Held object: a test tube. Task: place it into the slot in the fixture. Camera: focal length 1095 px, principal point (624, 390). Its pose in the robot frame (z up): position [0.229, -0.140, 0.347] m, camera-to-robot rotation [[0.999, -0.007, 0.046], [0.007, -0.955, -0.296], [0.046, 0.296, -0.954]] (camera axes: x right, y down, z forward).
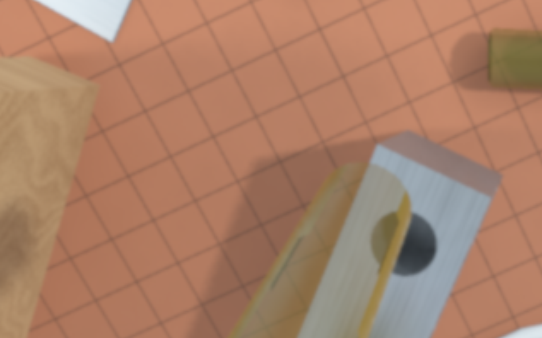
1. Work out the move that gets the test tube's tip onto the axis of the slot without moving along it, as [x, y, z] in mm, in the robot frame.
[-7.7, -22.4, 0.0]

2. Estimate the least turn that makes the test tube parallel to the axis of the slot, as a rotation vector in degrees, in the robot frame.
[-11, 0, 0]

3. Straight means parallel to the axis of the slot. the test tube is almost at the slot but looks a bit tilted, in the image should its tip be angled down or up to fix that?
its tip should be angled down.

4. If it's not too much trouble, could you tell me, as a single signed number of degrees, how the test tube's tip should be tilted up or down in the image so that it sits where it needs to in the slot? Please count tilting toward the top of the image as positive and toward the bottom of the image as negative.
-11.5°

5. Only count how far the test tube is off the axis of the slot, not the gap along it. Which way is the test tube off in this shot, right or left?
It's off to the right.

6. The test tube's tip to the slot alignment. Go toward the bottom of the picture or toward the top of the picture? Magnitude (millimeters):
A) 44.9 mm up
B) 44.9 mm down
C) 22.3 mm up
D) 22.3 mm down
D

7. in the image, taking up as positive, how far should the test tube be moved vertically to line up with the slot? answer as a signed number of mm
-22.3 mm

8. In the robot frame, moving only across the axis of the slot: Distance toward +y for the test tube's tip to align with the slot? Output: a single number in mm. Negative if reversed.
-22.4

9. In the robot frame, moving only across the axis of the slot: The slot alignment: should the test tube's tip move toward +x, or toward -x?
-x

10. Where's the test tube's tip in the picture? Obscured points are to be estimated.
(366, 204)

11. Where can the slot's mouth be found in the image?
(403, 243)

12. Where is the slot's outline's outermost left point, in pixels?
(370, 243)

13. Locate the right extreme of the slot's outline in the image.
(437, 243)

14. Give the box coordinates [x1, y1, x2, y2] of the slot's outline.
[370, 210, 437, 276]

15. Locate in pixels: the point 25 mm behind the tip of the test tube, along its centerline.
(341, 256)

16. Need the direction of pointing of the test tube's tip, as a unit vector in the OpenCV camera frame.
[-0.05, -0.48, 0.88]

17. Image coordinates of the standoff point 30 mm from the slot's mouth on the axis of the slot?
(385, 264)

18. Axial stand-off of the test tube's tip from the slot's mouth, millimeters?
Unclear when looking along the axis: probably 69 to 100 mm. A side view would settle it.

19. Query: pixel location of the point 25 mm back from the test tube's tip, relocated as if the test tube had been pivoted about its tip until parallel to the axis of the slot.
(337, 226)

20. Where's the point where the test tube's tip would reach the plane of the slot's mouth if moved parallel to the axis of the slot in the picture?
(429, 158)
